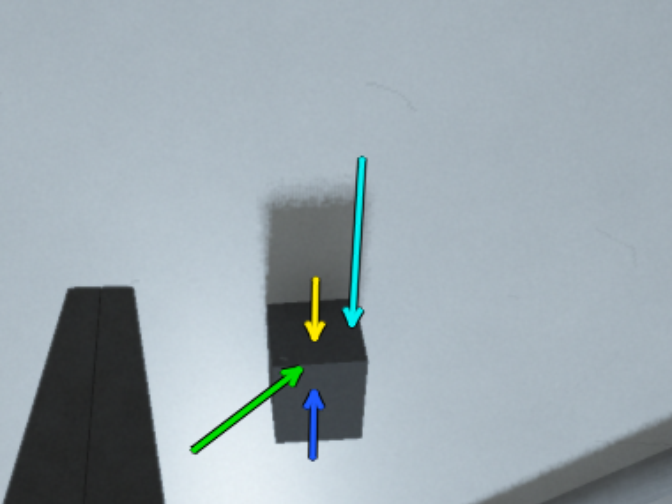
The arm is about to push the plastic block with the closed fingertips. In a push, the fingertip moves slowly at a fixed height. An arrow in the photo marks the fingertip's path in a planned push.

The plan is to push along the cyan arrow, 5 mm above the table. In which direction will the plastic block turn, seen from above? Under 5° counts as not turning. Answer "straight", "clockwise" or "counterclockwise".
clockwise
